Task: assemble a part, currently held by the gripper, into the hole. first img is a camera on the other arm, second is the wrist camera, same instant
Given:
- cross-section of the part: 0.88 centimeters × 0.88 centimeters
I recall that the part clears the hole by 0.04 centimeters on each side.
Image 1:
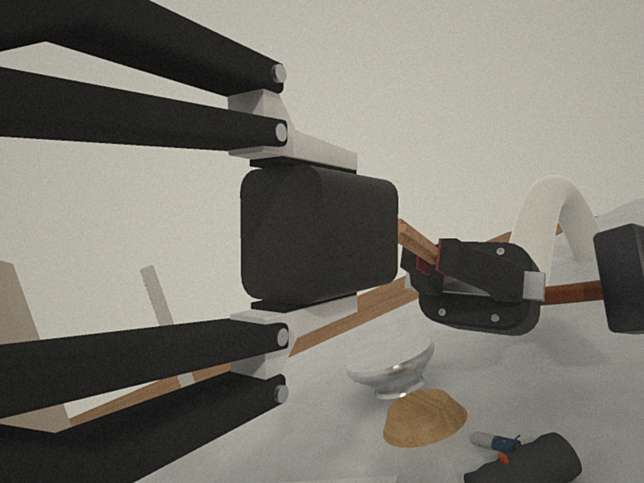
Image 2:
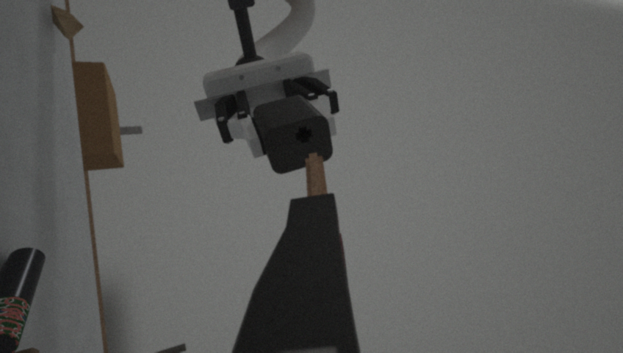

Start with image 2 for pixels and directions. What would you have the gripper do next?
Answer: Tilt the part's tail end 14° right and 6° up in the image, pivoting on its tip. Shift the part 1 mm right and 4 mm up in the image. Then push it straight in.
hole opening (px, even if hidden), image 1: (377, 223)
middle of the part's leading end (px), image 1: (395, 228)
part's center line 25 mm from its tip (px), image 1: (414, 241)
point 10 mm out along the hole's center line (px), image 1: (388, 223)
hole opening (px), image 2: (304, 135)
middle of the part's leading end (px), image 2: (314, 159)
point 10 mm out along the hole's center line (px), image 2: (308, 141)
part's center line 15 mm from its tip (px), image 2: (315, 176)
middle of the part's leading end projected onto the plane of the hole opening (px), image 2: (302, 142)
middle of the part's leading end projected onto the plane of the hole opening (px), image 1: (367, 228)
